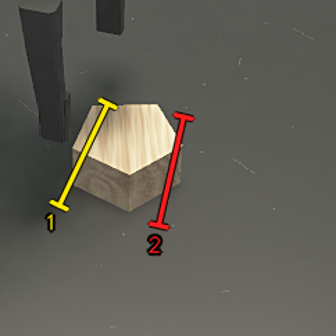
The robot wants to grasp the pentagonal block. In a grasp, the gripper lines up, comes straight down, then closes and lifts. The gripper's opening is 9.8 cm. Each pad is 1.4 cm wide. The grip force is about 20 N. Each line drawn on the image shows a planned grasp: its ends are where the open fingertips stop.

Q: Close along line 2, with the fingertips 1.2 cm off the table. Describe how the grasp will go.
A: It slips out as the fingers close.
